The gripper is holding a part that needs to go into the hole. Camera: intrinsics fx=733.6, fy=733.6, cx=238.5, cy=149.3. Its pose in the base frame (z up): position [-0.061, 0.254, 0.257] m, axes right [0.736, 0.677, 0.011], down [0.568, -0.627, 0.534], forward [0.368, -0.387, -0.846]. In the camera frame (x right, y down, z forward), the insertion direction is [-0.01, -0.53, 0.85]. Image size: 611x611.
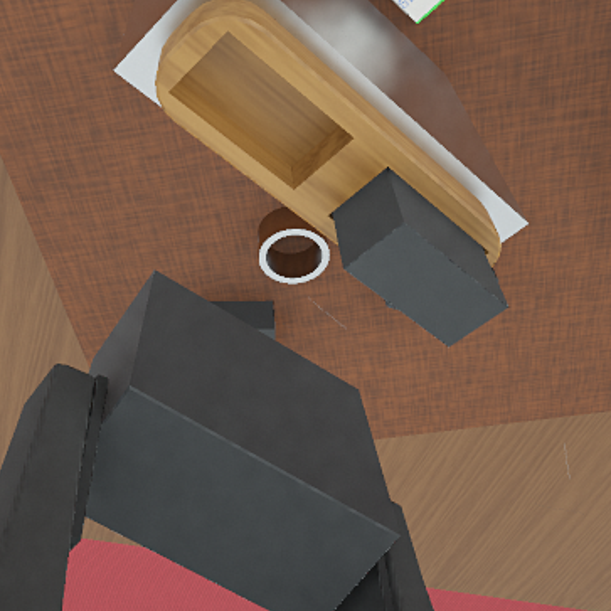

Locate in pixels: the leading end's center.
(227, 373)
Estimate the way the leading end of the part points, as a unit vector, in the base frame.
[0.18, -0.20, -0.96]
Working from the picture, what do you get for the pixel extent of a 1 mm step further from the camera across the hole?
3.7
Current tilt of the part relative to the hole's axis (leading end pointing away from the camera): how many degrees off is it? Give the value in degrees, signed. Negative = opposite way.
+16
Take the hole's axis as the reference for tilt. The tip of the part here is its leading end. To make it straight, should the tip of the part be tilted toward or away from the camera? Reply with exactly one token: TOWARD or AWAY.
TOWARD
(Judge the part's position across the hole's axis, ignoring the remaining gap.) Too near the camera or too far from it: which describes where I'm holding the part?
Too far from it.
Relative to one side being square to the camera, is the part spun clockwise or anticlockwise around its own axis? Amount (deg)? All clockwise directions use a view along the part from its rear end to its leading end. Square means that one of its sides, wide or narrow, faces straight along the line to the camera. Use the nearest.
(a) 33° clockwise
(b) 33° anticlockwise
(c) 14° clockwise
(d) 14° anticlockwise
a
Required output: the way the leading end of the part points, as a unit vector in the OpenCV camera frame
[-0.01, -0.28, 0.96]
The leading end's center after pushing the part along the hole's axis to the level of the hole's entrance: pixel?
(227, 147)
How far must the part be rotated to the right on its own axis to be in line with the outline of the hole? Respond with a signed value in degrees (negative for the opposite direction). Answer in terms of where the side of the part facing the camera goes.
+9
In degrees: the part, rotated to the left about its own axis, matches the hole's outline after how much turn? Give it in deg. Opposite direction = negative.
-9
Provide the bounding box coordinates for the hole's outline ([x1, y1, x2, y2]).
[167, 30, 354, 189]
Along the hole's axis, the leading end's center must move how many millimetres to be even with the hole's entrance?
69.2 mm
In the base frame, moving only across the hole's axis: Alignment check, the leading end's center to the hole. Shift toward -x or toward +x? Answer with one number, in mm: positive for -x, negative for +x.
-0.3
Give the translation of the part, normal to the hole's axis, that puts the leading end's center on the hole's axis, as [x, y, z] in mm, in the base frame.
[0.3, 12.1, 0.0]
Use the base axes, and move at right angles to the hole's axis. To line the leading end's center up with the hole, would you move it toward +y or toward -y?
+y
